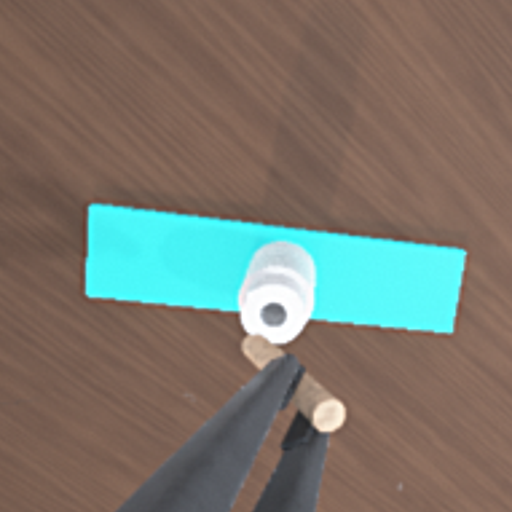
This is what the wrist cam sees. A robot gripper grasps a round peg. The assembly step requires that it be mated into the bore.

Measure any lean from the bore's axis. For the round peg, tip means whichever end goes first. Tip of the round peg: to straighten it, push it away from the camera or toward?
Toward
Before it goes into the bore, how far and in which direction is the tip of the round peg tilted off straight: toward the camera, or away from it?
9° away from the camera
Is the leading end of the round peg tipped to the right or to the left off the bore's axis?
left
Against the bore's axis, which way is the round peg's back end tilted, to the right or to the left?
right
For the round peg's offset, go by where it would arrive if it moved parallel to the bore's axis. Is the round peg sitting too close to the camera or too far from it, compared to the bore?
Too far
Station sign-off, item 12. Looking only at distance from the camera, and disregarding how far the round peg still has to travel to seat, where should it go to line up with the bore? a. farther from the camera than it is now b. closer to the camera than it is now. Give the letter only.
b
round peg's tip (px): (255, 345)
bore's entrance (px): (273, 315)
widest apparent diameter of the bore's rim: 28 px
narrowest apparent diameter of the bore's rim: 26 px
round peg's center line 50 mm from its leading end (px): (327, 413)
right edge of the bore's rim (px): (287, 318)
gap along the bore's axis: 19.5 mm
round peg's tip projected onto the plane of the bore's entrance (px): (262, 320)
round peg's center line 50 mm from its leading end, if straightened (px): (231, 440)
